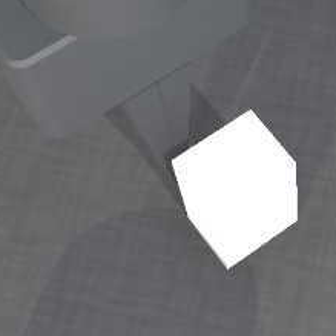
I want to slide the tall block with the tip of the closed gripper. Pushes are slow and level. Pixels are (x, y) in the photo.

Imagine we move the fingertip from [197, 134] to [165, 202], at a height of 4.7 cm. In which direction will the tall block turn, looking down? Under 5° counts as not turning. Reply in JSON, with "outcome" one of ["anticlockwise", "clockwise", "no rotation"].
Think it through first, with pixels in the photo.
In the photo, it goes mostly down.
The center of mass is at [238, 192]. Projected to the push's height, it's at [236, 177].
The push's line passes left of the center of mass.
Pushing down, left of the center of mass, turns it counterclockwise.
Answer: {"outcome": "anticlockwise"}
